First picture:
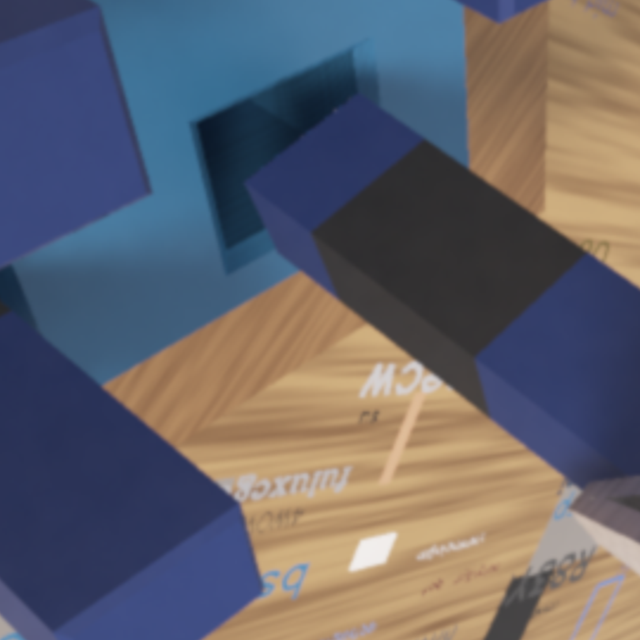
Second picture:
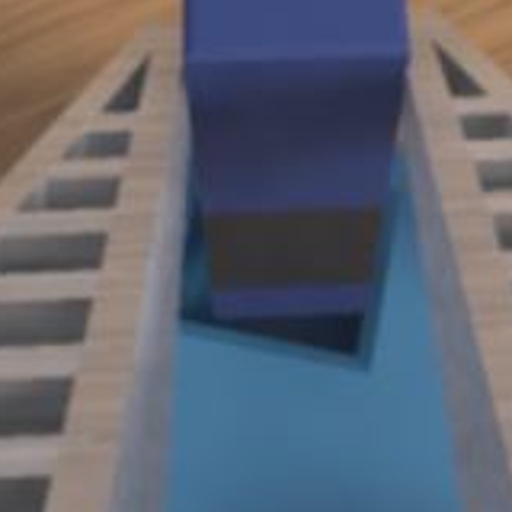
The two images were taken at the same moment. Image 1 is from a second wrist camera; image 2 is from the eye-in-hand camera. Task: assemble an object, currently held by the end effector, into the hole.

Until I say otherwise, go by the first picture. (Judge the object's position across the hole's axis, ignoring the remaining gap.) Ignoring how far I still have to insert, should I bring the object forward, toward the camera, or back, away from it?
I should bring it back.
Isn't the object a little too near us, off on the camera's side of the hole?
Yes
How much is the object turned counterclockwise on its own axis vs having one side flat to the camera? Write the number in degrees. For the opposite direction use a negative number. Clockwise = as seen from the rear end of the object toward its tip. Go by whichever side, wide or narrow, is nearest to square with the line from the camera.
-22.7
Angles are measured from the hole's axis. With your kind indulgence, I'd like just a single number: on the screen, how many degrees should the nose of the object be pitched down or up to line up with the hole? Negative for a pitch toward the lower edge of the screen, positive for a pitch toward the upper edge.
-2.9°
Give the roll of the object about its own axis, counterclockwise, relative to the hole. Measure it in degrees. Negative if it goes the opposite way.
+14.0
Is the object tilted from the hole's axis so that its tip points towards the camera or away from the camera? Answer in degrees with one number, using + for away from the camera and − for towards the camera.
-3.7
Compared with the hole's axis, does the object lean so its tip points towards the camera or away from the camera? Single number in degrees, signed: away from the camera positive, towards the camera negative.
-3.7
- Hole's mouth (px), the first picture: [299, 156]
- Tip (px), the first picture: [313, 170]
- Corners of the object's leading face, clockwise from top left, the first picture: [247, 178], [350, 98], [371, 163], [276, 241]
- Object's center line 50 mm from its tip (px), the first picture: [611, 391]
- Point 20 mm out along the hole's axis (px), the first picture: [406, 226]
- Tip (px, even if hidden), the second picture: [288, 262]
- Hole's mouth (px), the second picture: [277, 258]
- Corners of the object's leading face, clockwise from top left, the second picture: [220, 218], [352, 213], [359, 307], [222, 312]
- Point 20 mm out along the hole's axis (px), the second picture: [274, 218]
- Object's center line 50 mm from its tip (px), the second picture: [291, 102]
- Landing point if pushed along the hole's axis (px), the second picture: [289, 271]
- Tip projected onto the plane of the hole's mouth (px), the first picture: [286, 153]
